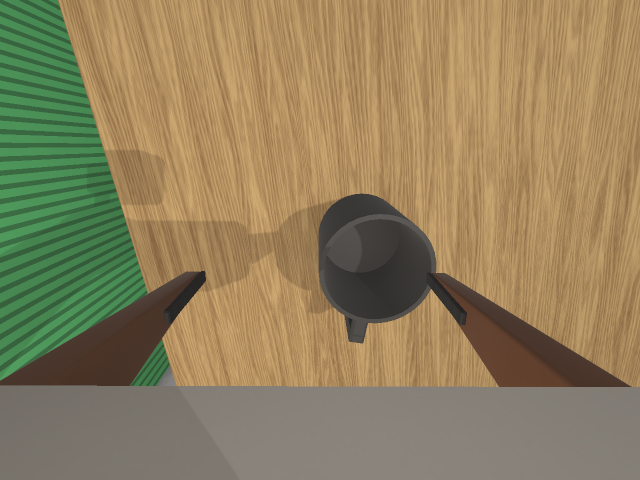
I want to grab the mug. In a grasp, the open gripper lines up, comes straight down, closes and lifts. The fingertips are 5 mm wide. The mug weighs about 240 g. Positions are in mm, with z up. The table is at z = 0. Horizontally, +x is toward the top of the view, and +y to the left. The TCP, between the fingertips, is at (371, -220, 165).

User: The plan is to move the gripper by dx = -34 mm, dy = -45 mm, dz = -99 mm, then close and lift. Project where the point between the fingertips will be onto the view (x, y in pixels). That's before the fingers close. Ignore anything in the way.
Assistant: (373, 265)

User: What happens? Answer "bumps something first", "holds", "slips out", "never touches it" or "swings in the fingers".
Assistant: holds

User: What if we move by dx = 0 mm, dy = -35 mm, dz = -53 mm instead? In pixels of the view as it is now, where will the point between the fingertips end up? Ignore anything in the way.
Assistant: (373, 241)
